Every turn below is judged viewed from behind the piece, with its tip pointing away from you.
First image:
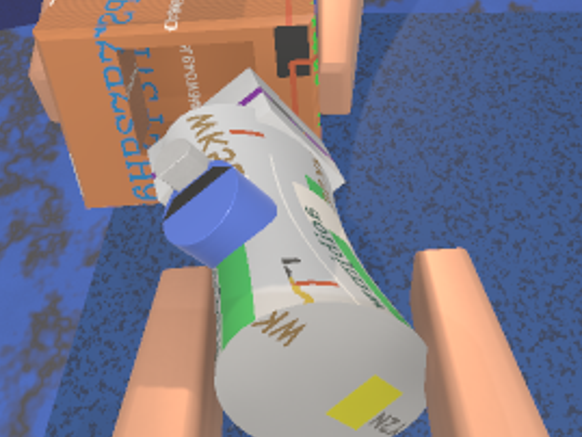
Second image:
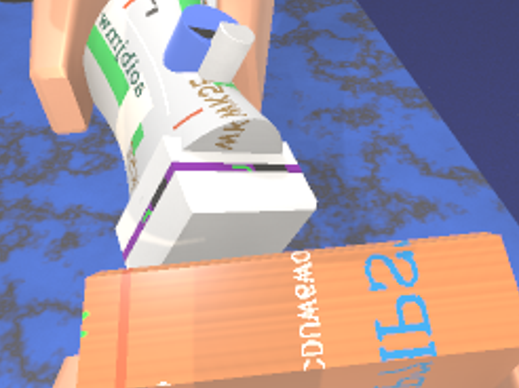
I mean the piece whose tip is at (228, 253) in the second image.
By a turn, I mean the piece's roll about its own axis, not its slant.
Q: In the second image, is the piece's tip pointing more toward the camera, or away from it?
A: Toward
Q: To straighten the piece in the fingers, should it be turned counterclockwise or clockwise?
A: Clockwise
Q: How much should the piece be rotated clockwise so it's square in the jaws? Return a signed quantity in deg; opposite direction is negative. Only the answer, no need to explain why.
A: 32
